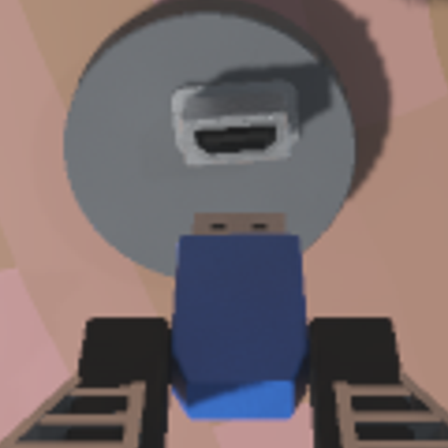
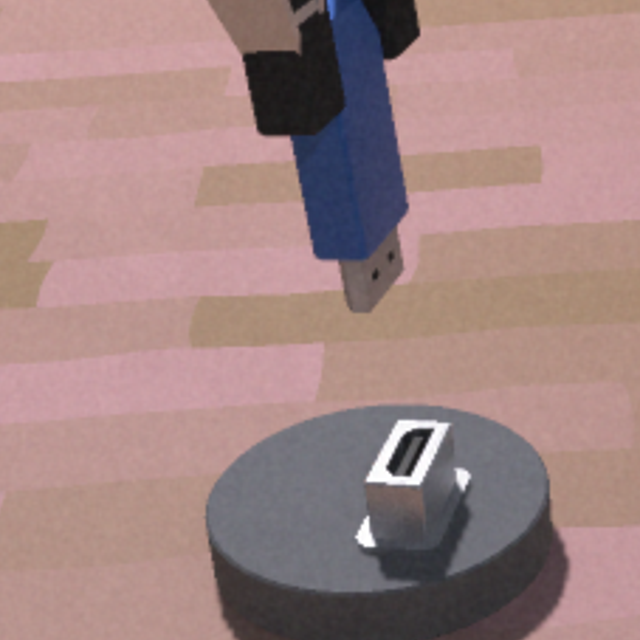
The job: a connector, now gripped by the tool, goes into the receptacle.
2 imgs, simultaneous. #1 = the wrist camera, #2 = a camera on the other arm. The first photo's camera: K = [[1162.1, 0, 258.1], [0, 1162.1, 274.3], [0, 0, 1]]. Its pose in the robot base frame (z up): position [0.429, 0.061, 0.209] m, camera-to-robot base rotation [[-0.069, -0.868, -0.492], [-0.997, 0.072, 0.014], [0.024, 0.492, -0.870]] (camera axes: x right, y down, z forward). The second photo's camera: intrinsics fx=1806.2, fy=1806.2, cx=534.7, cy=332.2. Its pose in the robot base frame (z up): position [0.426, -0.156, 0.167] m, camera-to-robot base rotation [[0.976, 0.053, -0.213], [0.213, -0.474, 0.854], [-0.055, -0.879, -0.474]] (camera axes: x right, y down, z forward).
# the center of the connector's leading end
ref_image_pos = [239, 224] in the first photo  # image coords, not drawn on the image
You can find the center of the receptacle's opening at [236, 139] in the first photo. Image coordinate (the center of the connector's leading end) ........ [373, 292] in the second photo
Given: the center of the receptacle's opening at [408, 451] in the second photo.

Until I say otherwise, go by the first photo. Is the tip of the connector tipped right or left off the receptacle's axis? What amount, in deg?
1° right
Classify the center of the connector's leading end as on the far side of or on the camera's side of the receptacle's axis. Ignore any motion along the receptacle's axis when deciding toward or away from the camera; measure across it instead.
Far side
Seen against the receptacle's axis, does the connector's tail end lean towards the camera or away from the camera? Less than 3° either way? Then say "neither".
Away
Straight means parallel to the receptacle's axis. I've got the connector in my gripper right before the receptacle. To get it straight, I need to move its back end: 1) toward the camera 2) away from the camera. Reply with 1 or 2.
1
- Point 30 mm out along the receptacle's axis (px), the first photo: [237, 217]
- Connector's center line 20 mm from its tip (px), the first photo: [239, 298]
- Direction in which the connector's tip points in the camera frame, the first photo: [-0.01, -0.56, 0.83]
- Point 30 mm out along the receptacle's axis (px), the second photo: [390, 275]
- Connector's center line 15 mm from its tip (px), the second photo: [356, 197]
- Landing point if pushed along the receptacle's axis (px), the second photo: [391, 450]
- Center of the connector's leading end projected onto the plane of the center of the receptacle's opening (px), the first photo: [238, 154]
